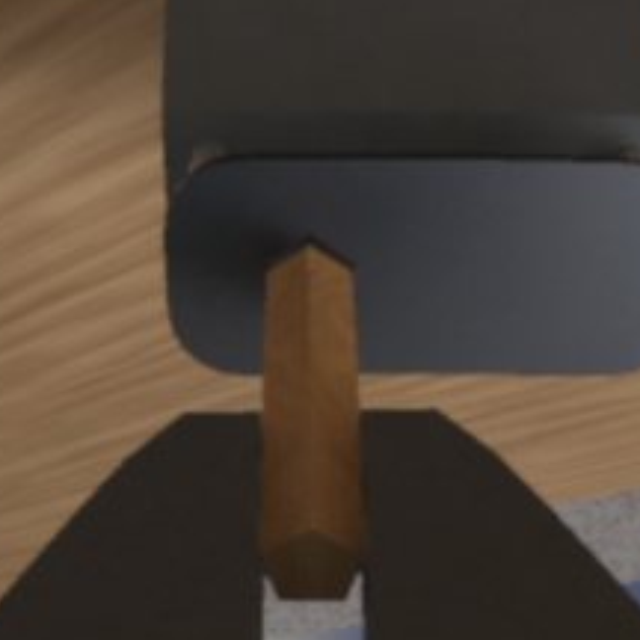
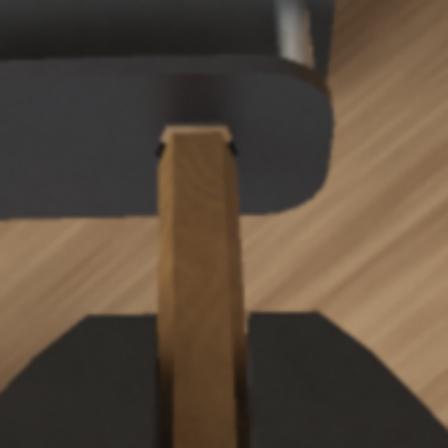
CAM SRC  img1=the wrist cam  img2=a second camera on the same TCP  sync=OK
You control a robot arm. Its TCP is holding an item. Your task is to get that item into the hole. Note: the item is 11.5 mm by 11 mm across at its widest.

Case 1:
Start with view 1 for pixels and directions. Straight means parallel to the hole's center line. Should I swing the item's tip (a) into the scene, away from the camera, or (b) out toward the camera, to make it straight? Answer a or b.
a
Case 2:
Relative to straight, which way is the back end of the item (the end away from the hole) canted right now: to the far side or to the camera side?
Far side
